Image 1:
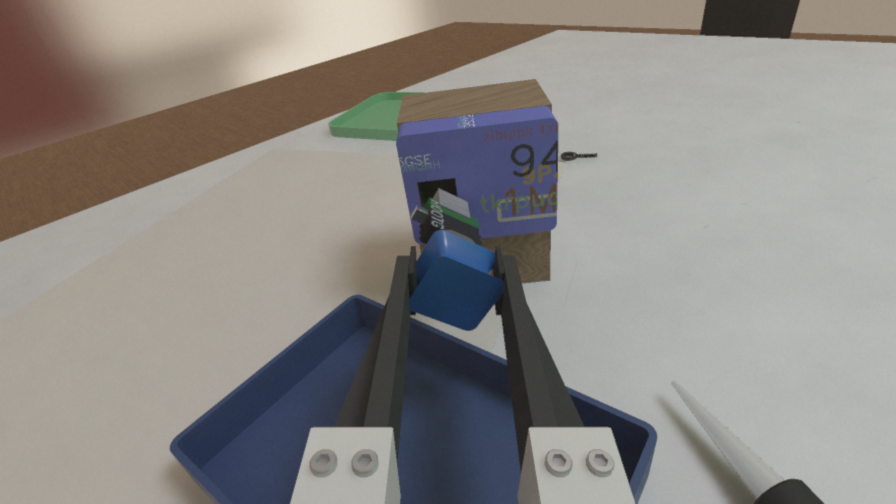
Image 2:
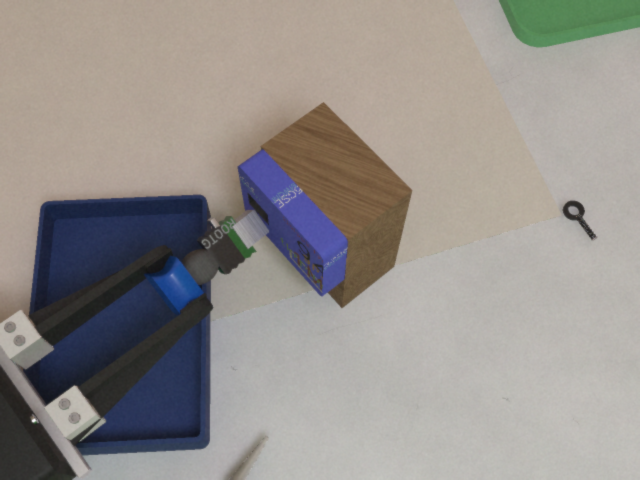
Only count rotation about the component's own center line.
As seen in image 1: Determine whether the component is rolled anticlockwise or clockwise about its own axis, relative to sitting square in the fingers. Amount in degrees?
Clockwise, 28°
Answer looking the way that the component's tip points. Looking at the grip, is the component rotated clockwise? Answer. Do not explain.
Yes
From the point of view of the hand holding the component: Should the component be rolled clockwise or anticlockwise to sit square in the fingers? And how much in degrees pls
Anticlockwise, 28°
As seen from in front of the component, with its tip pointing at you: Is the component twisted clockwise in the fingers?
No
